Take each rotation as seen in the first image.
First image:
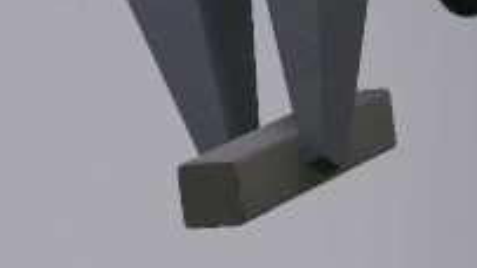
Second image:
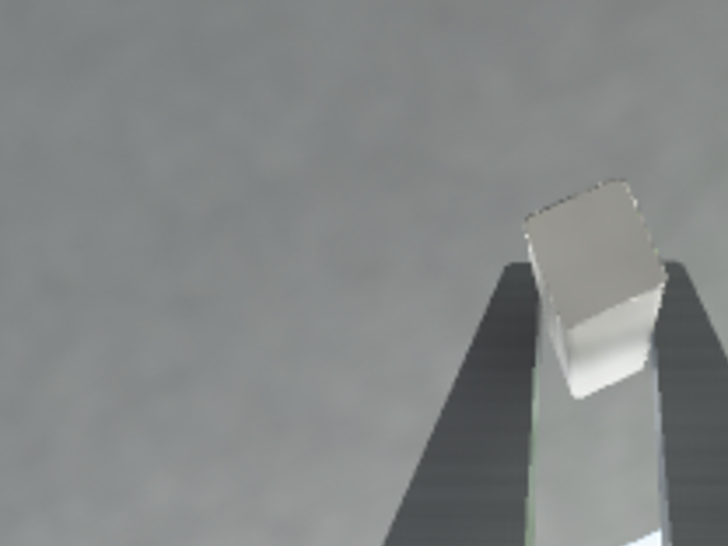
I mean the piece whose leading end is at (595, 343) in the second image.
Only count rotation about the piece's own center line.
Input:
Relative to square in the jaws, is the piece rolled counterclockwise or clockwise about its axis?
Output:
clockwise
